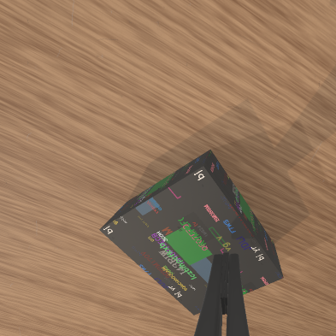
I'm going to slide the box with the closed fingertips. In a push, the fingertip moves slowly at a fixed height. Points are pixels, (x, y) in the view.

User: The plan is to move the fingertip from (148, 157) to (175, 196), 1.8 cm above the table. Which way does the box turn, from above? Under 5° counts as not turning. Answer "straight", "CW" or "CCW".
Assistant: straight

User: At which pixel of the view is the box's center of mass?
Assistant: (201, 237)

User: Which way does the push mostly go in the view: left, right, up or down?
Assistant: down
